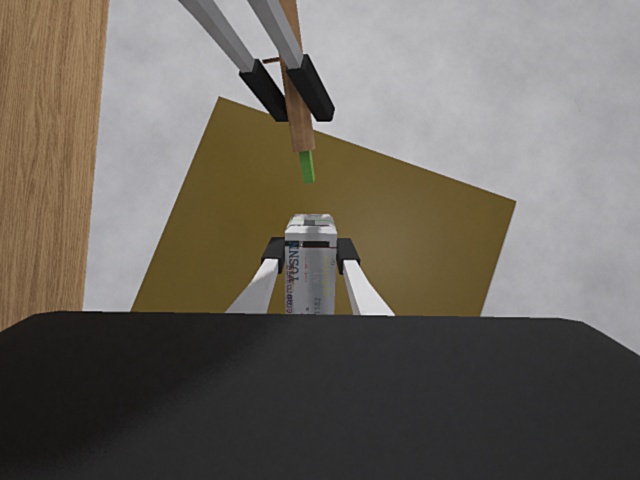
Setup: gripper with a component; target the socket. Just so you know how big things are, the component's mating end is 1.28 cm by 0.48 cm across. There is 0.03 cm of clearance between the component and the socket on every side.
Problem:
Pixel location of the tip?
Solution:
(309, 181)
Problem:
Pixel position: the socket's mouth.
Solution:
(309, 222)
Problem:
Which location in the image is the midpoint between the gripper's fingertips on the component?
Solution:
(304, 115)
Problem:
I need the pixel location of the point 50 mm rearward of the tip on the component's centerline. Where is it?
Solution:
(293, 70)
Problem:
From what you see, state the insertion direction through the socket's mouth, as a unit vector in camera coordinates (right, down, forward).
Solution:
[-0.02, 0.96, 0.26]
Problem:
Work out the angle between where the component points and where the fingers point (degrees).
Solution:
58 degrees
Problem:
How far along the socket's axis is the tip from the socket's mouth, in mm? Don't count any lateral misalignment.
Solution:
18 mm
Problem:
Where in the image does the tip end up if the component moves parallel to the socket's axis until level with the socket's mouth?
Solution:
(308, 217)
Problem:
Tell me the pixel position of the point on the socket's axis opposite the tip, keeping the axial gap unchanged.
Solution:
(309, 183)
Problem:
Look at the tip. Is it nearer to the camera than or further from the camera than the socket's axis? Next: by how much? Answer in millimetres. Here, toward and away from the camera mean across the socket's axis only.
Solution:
Unclear from this view: somewhere between 8 mm further and 19 mm further. A closer look or another angle would help.
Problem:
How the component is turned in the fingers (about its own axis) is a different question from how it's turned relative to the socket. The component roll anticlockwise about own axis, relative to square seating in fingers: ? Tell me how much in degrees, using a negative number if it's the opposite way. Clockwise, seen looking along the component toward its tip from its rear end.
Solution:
22
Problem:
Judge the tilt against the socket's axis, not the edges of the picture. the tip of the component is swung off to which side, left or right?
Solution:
right
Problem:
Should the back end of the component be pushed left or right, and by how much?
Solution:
Right, 9°
